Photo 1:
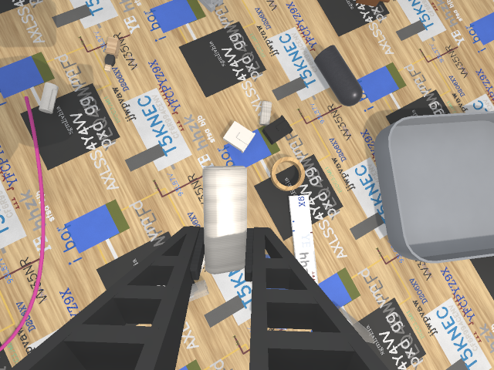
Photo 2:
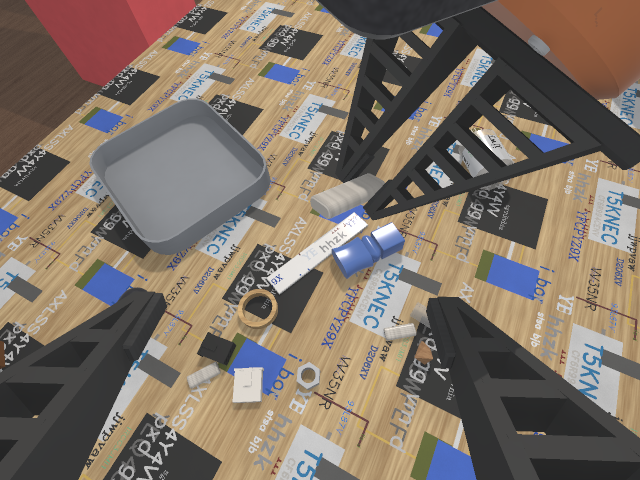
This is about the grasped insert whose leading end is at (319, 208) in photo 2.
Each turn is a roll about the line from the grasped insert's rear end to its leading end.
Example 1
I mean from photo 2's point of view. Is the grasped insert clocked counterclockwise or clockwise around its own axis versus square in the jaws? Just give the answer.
counterclockwise
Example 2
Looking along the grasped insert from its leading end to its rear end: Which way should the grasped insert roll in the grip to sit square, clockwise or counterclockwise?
clockwise
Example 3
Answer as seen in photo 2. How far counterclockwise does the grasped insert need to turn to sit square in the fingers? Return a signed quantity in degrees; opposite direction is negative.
-23
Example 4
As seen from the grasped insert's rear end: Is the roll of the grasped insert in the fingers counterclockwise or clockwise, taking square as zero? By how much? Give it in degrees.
23 degrees clockwise
